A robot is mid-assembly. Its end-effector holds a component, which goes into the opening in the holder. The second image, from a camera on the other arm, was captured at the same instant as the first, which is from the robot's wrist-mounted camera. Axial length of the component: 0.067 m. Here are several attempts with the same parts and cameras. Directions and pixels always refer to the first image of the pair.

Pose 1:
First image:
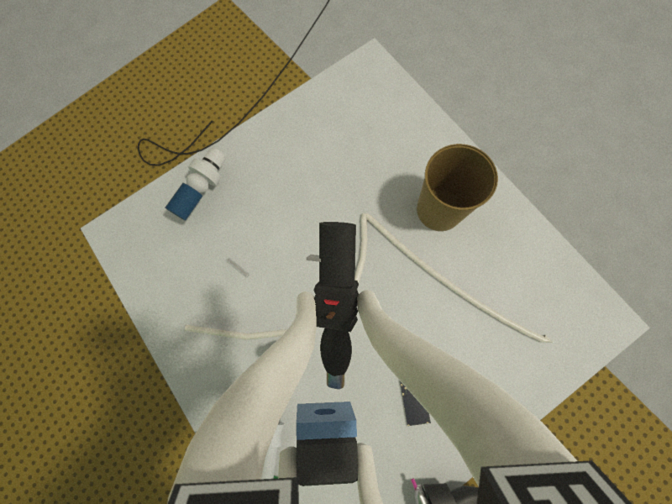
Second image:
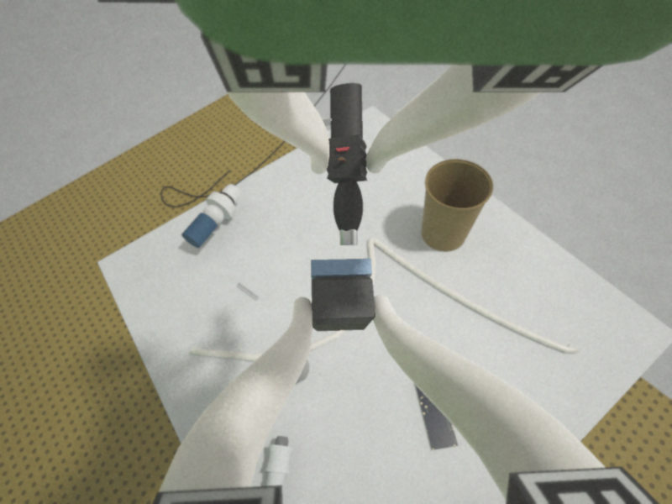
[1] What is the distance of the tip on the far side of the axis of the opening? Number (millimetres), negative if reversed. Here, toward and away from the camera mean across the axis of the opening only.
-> 1.8

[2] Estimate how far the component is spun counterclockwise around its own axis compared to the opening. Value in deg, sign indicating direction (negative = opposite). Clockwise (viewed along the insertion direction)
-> -22

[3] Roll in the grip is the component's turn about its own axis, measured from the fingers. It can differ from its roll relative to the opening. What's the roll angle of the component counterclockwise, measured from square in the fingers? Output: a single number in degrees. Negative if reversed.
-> -22

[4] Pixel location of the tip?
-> (335, 385)

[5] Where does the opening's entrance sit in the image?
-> (325, 411)

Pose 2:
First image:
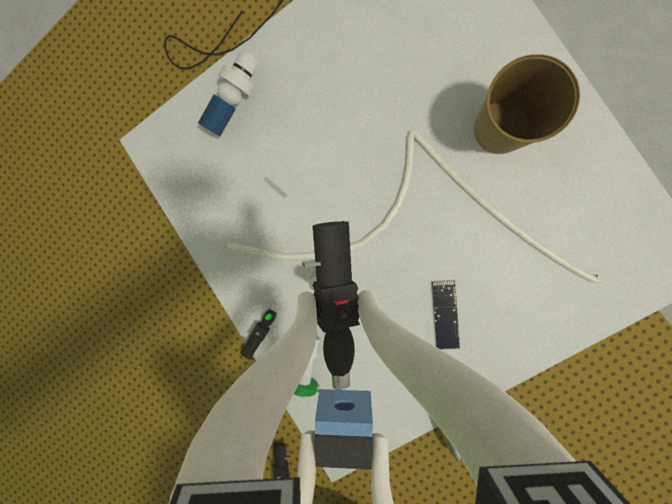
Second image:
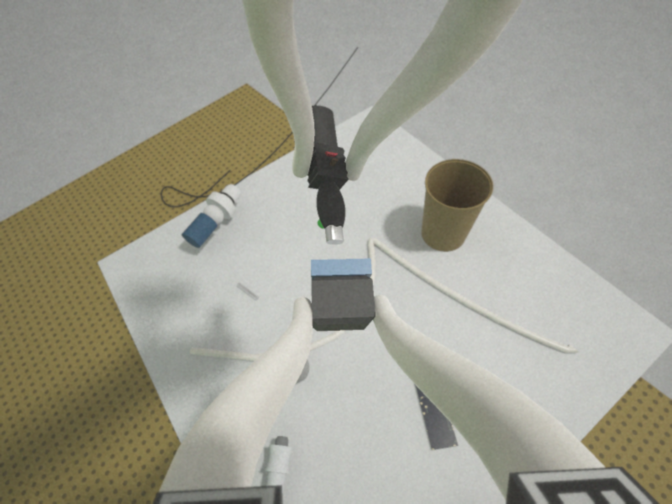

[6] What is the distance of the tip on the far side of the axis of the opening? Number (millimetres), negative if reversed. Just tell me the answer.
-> -1.3

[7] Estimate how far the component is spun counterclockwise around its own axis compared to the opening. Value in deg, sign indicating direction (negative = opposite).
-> 22

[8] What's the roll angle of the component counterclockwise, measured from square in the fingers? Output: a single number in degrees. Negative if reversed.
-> 15

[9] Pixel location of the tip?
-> (341, 385)

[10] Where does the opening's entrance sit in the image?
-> (344, 405)

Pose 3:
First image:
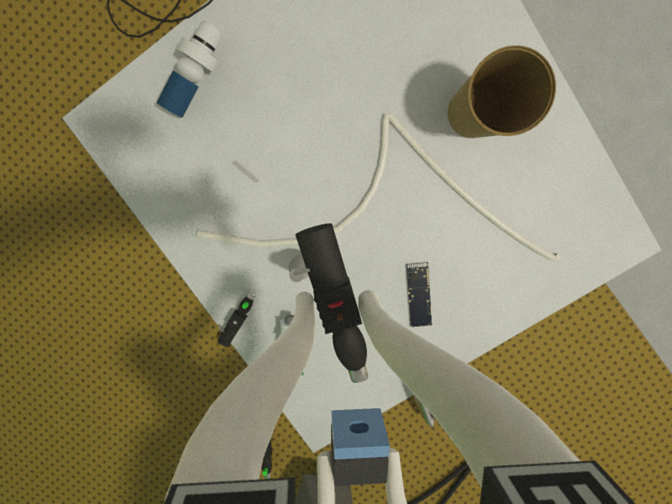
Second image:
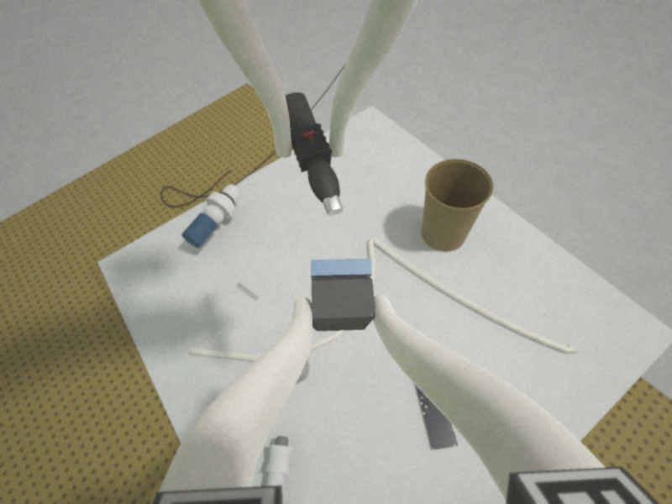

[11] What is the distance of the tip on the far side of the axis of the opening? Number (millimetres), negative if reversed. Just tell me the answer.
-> 1.5

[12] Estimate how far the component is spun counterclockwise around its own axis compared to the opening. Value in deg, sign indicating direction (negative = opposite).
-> 0

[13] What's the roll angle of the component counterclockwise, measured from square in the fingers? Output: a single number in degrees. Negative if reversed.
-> -1

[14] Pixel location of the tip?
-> (359, 378)

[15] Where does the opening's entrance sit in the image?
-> (359, 427)

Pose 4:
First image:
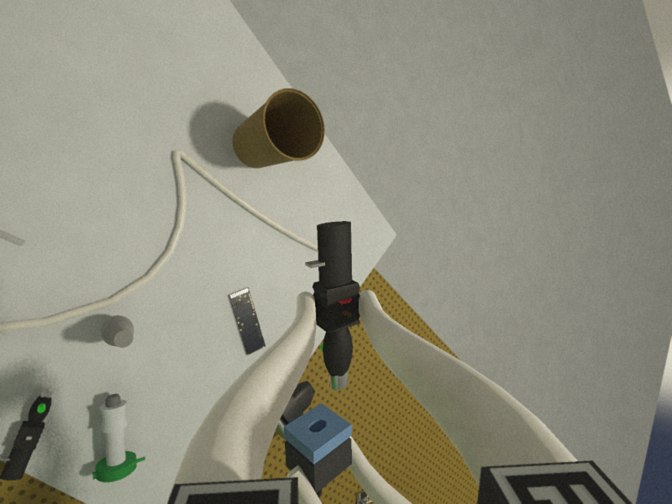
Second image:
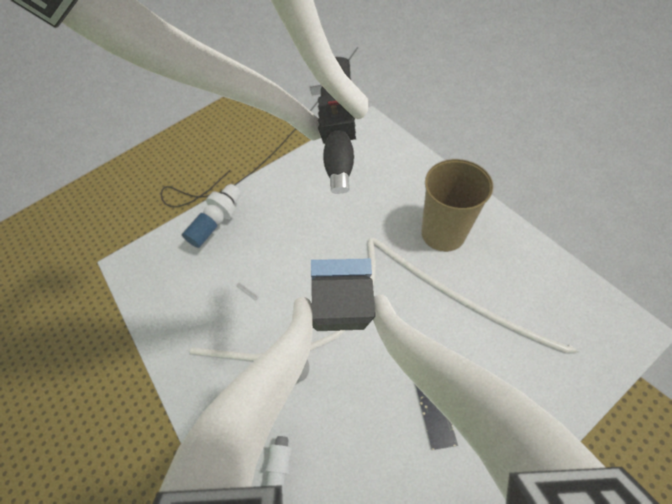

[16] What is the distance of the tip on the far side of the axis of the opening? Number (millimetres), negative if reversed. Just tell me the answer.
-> -9.5

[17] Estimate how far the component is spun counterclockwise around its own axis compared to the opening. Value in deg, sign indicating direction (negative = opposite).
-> -13

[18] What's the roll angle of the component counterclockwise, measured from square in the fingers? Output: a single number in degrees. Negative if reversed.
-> 27

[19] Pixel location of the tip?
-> (339, 385)

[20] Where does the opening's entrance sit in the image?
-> (317, 425)
